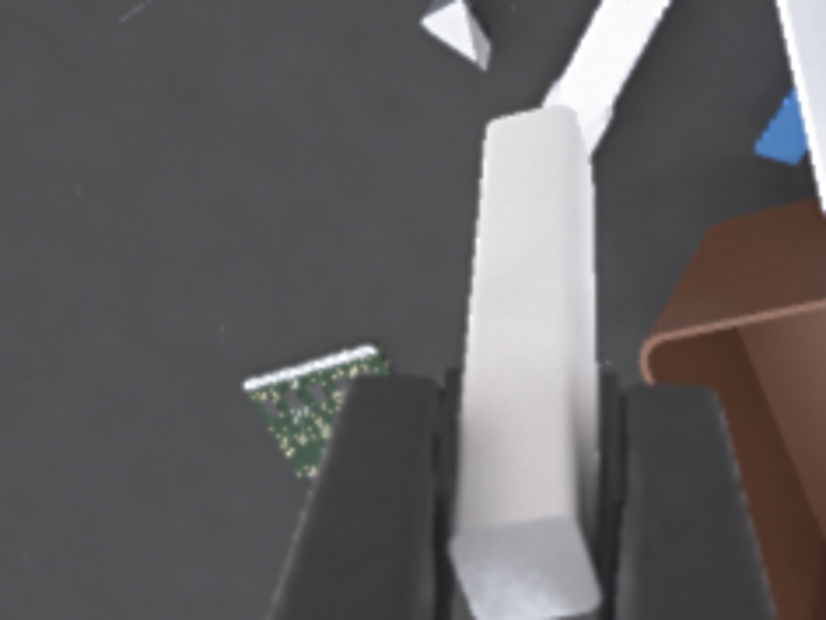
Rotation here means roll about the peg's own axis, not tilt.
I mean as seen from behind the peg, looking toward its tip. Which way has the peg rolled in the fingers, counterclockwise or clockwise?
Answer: Counterclockwise

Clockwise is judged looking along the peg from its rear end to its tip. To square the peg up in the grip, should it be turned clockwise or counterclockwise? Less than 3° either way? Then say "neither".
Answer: Clockwise

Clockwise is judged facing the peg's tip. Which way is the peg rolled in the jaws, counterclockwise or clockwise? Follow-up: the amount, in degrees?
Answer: Clockwise, 16°
